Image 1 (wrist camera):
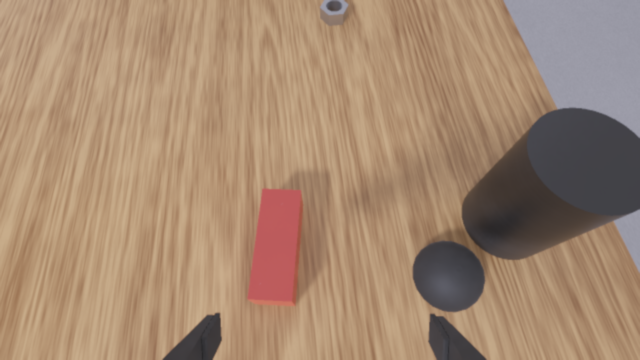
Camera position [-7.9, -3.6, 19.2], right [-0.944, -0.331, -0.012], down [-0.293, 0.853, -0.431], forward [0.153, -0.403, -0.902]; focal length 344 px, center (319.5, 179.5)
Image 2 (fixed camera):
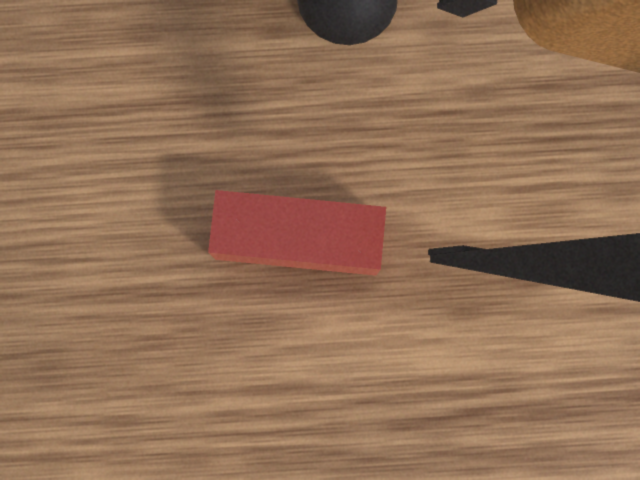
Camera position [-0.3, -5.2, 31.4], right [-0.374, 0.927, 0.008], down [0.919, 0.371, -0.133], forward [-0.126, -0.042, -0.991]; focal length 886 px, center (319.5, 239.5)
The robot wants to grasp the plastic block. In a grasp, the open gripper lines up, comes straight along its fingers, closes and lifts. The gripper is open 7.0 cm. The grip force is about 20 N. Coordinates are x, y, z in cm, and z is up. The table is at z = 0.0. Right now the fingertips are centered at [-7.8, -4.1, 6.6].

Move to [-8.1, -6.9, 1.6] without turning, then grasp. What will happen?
A finger hits the plastic block on the way in.

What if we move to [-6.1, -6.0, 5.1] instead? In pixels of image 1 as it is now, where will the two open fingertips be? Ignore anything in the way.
[217, 264] and [388, 264]

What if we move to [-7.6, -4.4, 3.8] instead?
[238, 320] and [407, 321]

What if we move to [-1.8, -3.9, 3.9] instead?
[114, 284] and [274, 284]

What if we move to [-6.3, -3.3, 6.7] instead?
[173, 332] and [382, 334]
